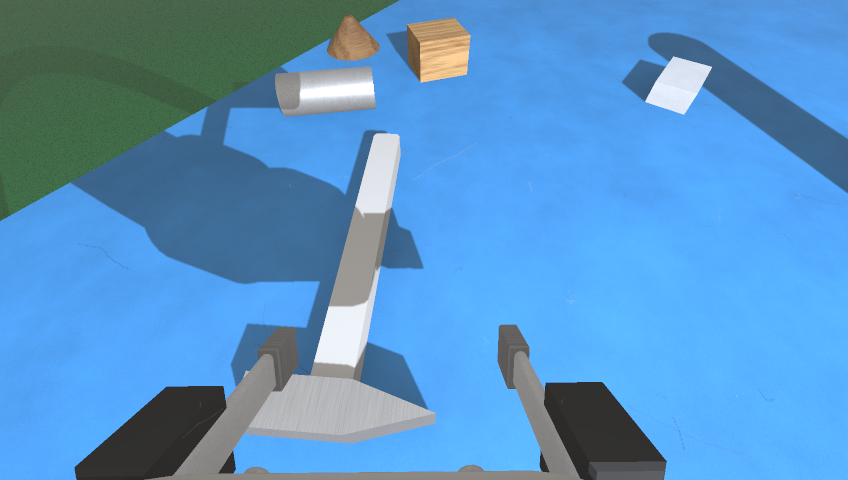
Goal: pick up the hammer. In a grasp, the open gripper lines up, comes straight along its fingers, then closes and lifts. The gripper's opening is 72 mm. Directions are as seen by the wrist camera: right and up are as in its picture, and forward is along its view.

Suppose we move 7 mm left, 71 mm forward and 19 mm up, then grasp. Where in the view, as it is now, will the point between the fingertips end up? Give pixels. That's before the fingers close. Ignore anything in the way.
(394, 272)

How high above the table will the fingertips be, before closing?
7 mm

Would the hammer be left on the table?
No

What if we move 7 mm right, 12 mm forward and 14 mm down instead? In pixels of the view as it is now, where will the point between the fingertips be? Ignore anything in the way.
(416, 370)

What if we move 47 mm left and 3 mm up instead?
(267, 336)

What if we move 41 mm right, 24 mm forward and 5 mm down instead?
(498, 339)

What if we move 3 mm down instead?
(397, 353)
